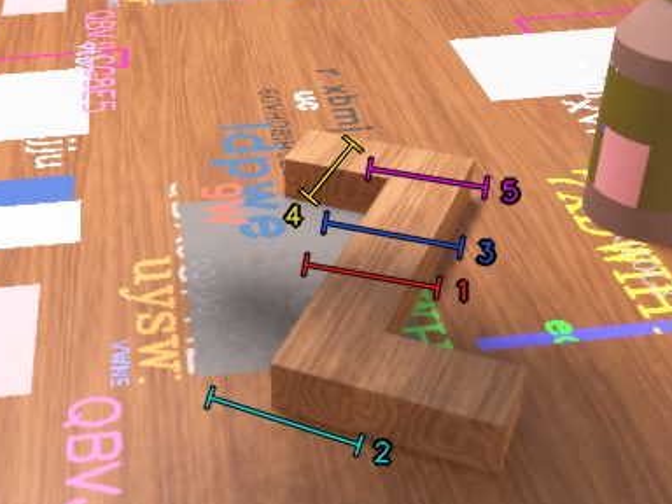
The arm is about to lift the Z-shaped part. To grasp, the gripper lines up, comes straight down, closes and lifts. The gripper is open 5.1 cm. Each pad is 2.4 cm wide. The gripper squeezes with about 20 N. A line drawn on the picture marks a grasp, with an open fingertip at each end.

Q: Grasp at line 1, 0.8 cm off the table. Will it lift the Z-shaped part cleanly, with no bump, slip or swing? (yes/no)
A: yes
